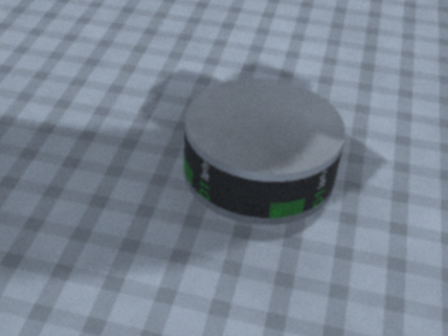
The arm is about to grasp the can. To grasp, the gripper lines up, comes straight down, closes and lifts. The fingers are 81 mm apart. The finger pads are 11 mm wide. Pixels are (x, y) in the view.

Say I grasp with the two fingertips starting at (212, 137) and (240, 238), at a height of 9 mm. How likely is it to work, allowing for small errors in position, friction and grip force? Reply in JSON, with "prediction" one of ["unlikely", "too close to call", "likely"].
{"prediction": "unlikely"}
